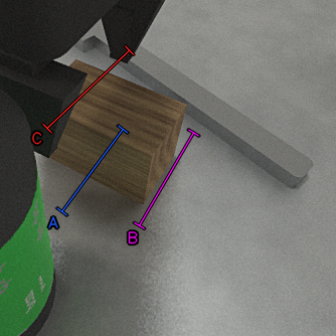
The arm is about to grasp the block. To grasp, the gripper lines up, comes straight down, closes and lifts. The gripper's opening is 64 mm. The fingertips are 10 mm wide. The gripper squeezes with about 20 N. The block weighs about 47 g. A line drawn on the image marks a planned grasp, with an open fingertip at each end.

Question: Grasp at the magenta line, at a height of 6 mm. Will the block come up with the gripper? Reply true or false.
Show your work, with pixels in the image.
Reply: Open fingertips: [139, 225] and [193, 132]
Way in: clear.
The fingers overlap it by 30 mm from their tips.
Width at the pads: 34 mm
Once gripped, the pads press on it head-on.
Weight: about 47 g
Center of mass: [108, 130], 30 mm horizontally from the middle of where it's gripped
The pads can hold that.
Answer: true
